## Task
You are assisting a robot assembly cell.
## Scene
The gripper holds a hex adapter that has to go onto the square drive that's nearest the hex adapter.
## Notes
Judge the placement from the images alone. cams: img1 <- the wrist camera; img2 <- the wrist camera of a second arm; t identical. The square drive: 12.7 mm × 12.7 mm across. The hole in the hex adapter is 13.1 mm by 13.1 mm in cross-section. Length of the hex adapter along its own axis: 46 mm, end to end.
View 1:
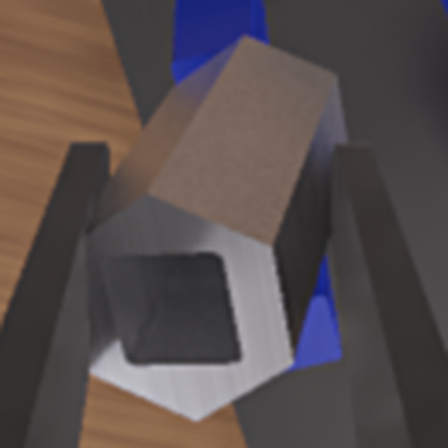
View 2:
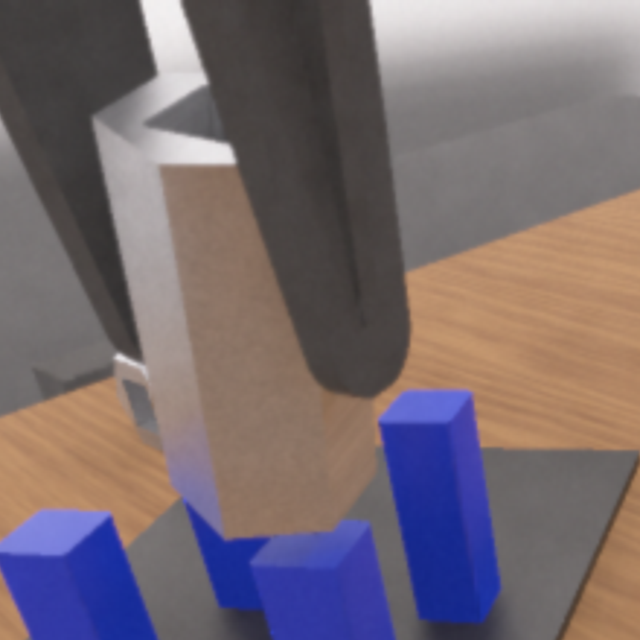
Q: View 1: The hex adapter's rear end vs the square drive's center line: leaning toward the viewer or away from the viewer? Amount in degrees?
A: Toward, 5°
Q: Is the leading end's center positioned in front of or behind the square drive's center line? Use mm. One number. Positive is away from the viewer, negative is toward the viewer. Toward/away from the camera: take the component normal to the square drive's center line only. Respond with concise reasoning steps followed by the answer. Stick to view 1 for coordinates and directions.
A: View 1: leading end at (261, 125), square drive at (224, 90)
View 2: leading end at (275, 481), square drive at (311, 542)
Let g be the gap along the axis, d the offset away from view 1's camera, and s the offset to the right in view 1
s ≈ 5.0 mm
In view 1 it looks 4.9 mm out along the axis: 0.46 g + 0.89 d - 0.03 s = 4.9
In view 2 it looks 8.9 mm out along the axis: 0.89 g + 0.33 d + 0.31 s = 8.9
Solving: g = 7.6 mm, d = 1.7 mm
Final answer: 1.7
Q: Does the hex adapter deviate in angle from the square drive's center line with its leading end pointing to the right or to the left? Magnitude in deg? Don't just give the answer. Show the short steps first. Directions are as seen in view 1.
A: Leading end at (261, 125)
30 mm back along its center line: (209, 233)
If it were straight, that would be at (272, 253)
The difference has a component of 61.6 px to the left
At about 8.7 px/mm, that's 61.6 / 8.7 = 7.1 mm
Its rear end leans asin(7.1 / 30) = 14° that way, so its leading end points to the right
Final answer: Right, 14°
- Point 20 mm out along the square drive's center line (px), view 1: (226, 163)
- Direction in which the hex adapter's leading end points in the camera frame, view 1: [0.21, -0.32, 0.92]
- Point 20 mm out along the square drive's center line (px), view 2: (274, 400)
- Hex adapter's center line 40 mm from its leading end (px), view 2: (236, 174)
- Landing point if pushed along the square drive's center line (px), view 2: (289, 531)
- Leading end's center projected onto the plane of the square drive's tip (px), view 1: (259, 99)
